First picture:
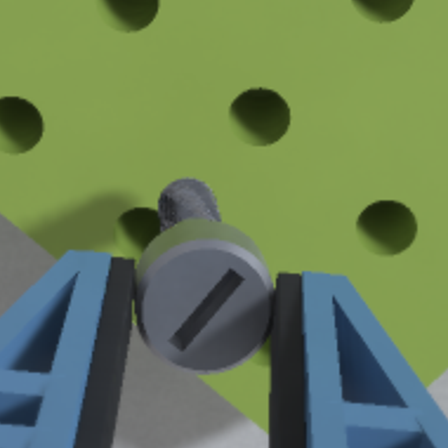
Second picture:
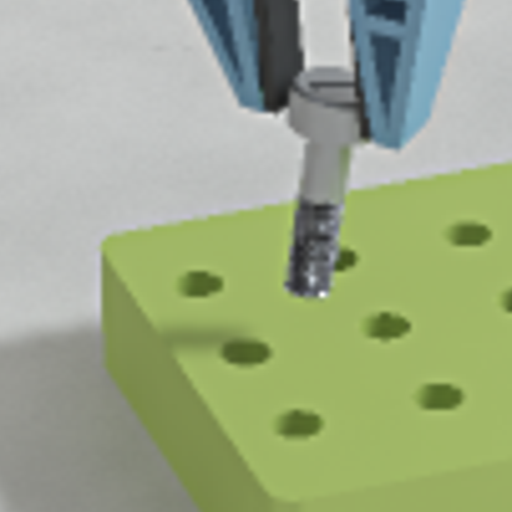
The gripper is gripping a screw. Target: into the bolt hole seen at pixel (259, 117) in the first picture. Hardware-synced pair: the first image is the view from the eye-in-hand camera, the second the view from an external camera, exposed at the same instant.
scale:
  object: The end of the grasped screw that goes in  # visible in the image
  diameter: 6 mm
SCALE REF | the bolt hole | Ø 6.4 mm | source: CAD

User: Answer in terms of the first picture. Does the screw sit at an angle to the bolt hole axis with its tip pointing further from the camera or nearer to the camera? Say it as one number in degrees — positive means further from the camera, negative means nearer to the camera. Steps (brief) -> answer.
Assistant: If it were straight, the screw would be seen about 24° from end-on
It's seen about 18° from end-on
Its tail end leans 24 - 18 = 6° nearer to the camera, so its tip points further from the camera
Answer: 6
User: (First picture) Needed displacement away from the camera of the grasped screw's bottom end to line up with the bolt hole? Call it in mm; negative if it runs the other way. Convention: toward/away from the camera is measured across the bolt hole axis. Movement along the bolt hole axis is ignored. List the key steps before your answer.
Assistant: The first picture: tip at [187, 204], bolt hole at [259, 117]
The second picture: tip at [307, 289], bolt hole at [384, 326]
Let g be the gap along the axis, d the offset away from the first picture's camera, and s the offset to the right in the first picture
s ≈ -6.8 mm
In the first picture it looks 8.7 mm out along the axis: 0.35 g + 0.93 d + 0.07 s = 8.7
In the second picture it looks 4.5 mm out along the axis: 0.87 g - 0.43 d - 0.25 s = 4.5
Solving: g = 6.8 mm, d = 7.3 mm
Answer: -7.3
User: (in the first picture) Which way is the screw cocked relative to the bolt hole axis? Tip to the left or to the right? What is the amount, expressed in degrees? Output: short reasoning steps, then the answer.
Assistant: Tip at [187, 204]
20 mm back along its center line: [200, 276]
If it were straight, that would be at [176, 301]
The difference has a component of 22.9 px to the right
At about 11.74 px/mm, that's 22.9 / 11.74 = 2.0 mm
Its tail end leans asin(2.0 / 20) = 6° that way, so its tip points to the left
Answer: left, 6°
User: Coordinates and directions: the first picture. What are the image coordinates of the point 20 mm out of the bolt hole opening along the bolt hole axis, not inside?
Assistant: [260, 196]
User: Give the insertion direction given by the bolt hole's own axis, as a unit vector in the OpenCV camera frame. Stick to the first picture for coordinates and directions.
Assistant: [0.05, -0.26, 0.96]
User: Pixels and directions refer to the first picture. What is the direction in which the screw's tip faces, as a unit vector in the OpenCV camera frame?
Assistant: [-0.06, -0.15, 0.99]
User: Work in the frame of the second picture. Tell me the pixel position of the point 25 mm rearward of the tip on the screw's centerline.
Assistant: [335, 102]
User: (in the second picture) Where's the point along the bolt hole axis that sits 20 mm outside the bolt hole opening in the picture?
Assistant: [384, 182]
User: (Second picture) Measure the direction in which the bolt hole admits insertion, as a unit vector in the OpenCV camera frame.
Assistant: [0.02, 0.86, 0.51]
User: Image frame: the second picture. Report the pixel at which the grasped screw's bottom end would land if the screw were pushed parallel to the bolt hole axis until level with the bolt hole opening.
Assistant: [307, 337]
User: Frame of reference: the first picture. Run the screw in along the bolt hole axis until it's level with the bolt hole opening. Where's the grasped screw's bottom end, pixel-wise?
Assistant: [190, 178]
